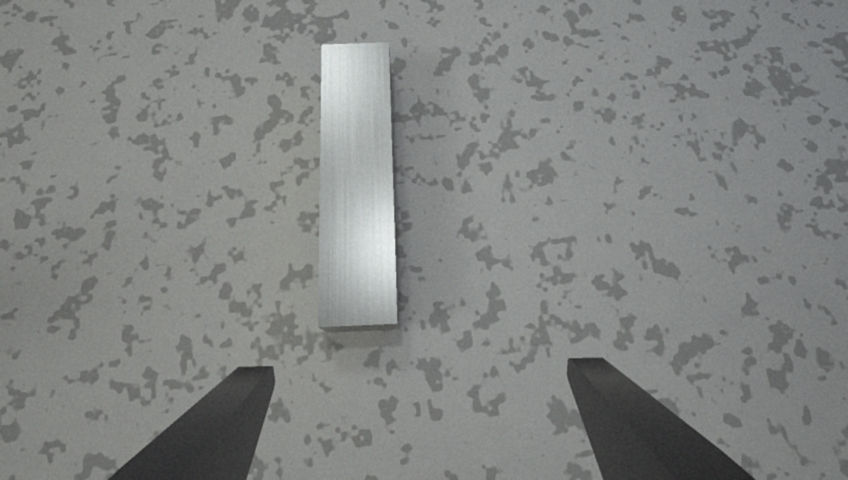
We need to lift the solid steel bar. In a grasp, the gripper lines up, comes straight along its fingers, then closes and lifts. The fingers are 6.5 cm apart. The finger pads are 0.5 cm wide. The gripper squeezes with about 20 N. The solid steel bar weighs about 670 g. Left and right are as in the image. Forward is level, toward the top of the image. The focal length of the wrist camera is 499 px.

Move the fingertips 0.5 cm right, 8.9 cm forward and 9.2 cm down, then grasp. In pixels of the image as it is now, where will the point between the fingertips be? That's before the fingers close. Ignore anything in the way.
(432, 171)

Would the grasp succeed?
No
